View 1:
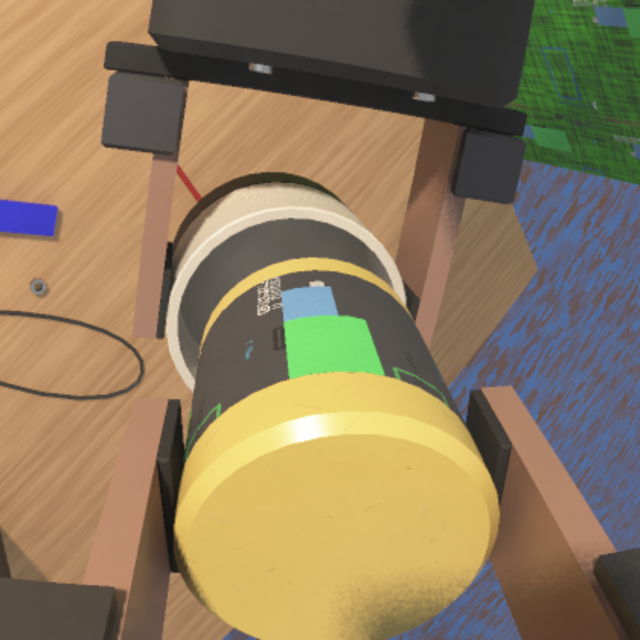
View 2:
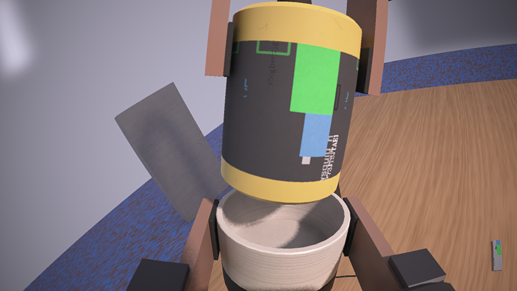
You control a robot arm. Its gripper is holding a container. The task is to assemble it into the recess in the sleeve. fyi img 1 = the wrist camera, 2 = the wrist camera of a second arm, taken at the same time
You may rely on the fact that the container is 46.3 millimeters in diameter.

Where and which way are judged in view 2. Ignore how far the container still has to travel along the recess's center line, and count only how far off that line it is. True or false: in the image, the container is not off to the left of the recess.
False

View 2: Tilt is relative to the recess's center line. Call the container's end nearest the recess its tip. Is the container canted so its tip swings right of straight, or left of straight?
Left

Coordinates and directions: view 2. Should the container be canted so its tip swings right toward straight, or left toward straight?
Right

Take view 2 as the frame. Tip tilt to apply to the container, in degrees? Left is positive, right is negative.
-5°

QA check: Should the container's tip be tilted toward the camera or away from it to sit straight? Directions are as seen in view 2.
The tip should be tilted 2° away from the camera.

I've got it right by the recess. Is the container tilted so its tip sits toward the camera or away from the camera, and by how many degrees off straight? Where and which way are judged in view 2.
Tip toward the camera, 2°

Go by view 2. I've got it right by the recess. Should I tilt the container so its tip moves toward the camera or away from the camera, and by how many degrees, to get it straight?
Tip away from the camera, 2°
